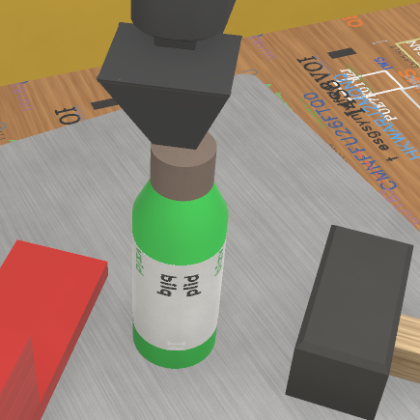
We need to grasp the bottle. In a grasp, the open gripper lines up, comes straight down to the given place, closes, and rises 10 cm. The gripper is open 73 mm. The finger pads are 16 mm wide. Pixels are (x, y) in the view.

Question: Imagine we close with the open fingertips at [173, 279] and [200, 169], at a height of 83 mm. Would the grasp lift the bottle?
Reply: Yes
